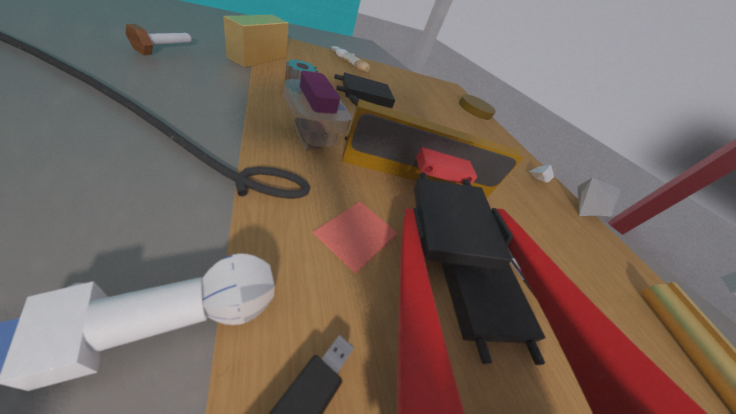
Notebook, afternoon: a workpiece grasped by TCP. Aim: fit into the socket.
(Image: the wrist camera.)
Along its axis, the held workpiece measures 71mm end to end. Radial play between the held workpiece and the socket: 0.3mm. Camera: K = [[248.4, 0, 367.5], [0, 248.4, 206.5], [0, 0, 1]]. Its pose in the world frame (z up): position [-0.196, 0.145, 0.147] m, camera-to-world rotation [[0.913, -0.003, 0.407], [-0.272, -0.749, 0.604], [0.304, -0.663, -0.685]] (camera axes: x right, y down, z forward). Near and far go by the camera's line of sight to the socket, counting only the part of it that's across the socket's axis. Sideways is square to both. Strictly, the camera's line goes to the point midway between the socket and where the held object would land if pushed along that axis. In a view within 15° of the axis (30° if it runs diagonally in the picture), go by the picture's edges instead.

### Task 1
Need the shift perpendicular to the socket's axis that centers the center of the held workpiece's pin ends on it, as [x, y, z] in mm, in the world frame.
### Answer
[2.6, -0.8, 2.3]
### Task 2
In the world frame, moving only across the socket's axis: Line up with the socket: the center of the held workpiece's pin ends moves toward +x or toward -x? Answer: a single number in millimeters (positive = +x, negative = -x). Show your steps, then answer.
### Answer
Move to the right ≈ 3.5 mm, along [0.69, -0.20, 0.70]
Move away from the viewer ≈ 0.2 mm, along [0.67, -0.20, -0.72]
x: 3.5 × 0.69 + 0.2 × 0.67 = 2.5 mm
=> +2.5
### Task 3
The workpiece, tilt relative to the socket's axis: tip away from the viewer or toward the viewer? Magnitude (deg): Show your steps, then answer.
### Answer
If it were straight, the workpiece would be seen about 42° from end-on
It's seen about 40° from end-on
Its tail end leans 42 - 40 = 2° toward the viewer, so its tip points away from the viewer
=> Away, 2 degrees
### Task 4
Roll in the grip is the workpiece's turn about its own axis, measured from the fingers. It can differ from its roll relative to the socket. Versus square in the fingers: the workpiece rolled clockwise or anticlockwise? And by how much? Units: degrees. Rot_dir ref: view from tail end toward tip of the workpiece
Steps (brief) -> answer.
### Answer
Across its tip, its midline runs from (419, 174) to (469, 181)
Square in the fingers, that would run from (418, 177) to (470, 178)
So it's rolled about 8° clockwise
=> Clockwise, 8 degrees
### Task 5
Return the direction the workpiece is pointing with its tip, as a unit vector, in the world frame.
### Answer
[0.34, 0.94, 0.00]
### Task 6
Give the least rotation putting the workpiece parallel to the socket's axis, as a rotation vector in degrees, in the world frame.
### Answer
[0, 0, 3]
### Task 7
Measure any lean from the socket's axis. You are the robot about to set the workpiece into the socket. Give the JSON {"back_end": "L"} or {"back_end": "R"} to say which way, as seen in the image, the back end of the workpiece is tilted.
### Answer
{"back_end": "L"}
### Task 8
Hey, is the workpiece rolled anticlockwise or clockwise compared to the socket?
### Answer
Anticlockwise
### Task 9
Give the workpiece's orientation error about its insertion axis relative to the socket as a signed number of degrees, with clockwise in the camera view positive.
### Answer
-9°
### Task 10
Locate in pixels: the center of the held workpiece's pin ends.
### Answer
(444, 178)
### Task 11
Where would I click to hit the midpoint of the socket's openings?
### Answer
(448, 174)
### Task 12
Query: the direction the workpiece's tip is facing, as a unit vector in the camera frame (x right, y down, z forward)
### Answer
[0.05, -0.70, 0.71]
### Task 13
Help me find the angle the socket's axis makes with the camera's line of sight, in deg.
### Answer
42 degrees
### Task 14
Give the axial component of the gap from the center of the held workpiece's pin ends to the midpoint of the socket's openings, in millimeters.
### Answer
2.2 mm
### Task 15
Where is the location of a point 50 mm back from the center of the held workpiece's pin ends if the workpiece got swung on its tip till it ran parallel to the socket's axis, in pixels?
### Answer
(462, 231)
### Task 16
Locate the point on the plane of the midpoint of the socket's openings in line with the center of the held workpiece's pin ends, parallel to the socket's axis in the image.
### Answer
(444, 176)
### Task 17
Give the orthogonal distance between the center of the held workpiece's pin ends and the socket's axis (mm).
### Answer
3.6 mm
